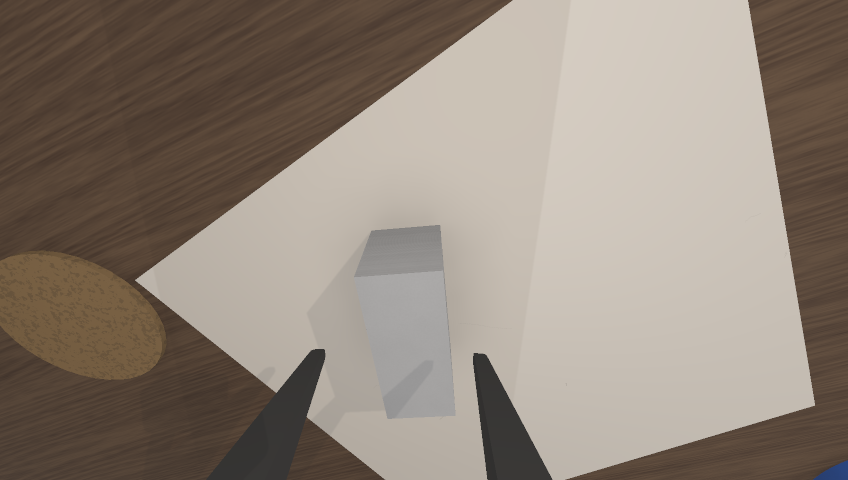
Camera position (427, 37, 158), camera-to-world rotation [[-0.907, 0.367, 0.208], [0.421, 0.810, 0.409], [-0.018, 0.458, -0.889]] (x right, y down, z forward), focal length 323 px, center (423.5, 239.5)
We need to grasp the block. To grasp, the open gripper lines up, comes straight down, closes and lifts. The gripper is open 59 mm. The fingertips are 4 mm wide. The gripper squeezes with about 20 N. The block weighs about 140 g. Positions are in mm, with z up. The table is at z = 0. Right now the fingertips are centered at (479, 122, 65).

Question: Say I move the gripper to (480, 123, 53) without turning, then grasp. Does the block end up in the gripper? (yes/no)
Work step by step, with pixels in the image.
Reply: Open fingertips: (331, 333) and (468, 337)
Their height above the table: 53 mm
Way in: clear.
Between the pads: nothing. They close 8 mm short of it.
Answer: no

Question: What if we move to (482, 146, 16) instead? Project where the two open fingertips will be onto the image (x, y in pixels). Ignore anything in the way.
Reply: (369, 314) and (473, 317)
